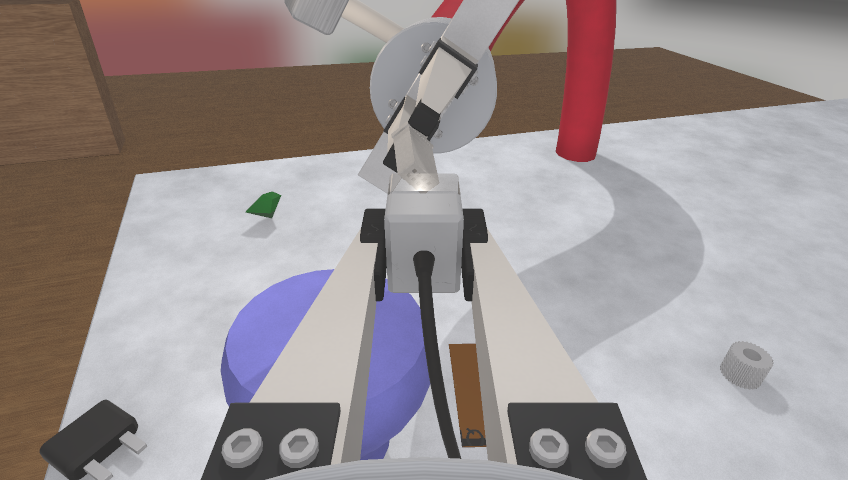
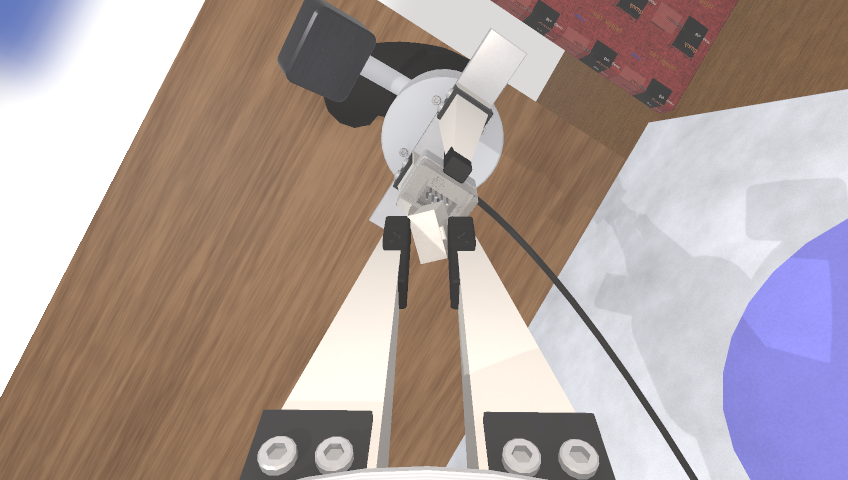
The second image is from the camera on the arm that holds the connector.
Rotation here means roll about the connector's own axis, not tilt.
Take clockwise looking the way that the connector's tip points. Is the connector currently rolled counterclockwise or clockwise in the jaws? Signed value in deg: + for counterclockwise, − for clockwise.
16
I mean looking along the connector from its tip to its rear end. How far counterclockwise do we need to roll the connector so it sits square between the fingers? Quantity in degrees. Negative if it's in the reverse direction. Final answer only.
16
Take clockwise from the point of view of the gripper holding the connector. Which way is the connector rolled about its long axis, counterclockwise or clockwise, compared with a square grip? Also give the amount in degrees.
16° counterclockwise
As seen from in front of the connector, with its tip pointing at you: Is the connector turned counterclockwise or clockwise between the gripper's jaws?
clockwise
